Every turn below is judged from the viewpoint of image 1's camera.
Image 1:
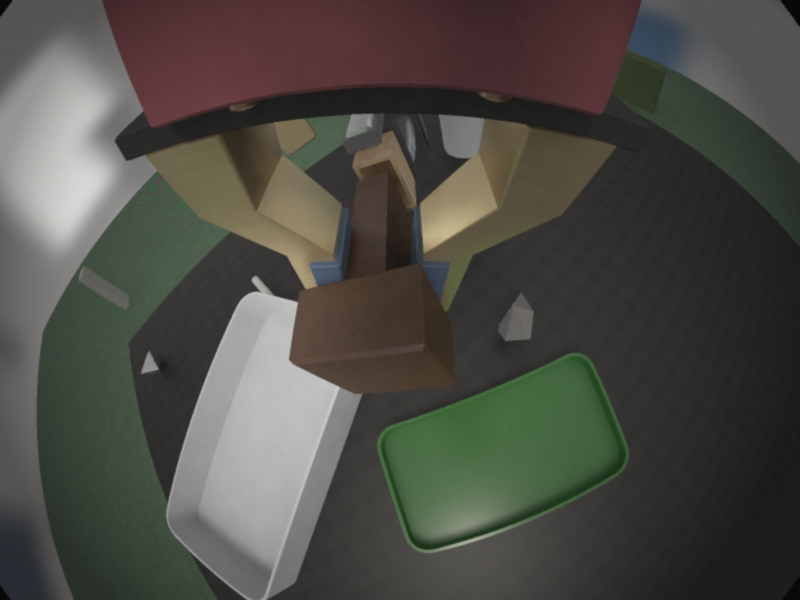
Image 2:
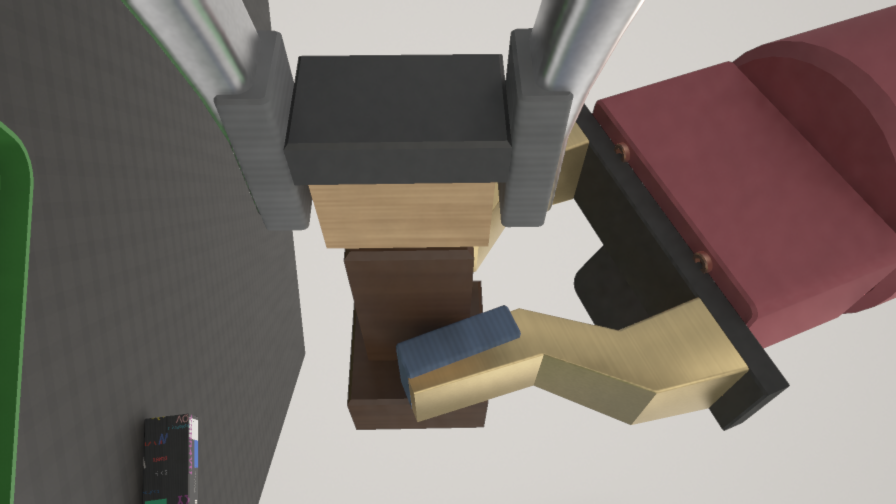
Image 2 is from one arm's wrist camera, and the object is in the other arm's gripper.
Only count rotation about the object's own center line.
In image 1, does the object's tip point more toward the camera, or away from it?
away
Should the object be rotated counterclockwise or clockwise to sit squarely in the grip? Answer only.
clockwise
